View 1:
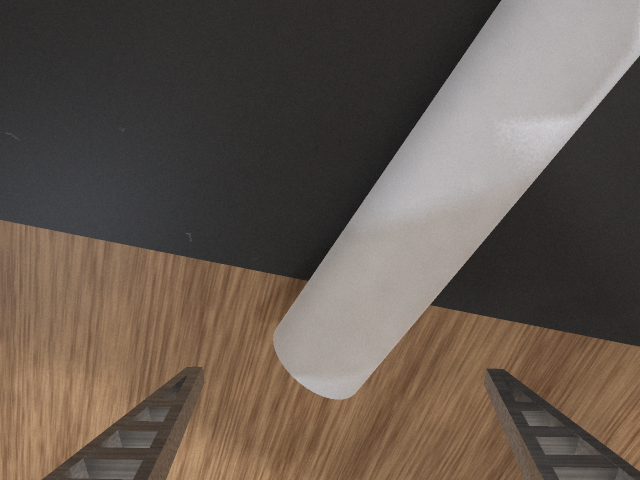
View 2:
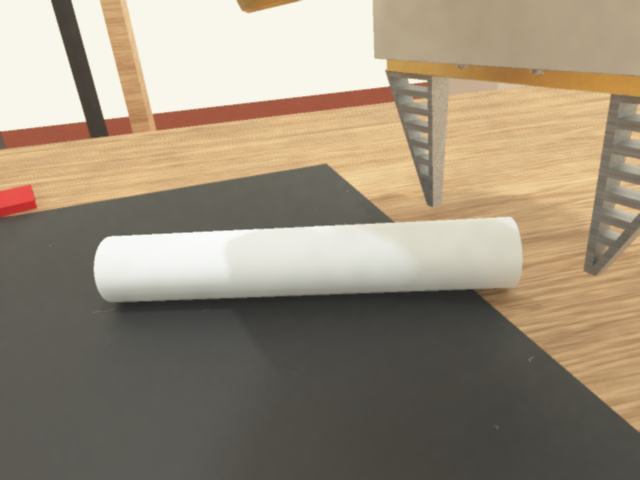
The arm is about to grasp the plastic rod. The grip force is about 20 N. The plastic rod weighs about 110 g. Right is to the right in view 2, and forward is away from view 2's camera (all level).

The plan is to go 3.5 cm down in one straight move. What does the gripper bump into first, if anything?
The table
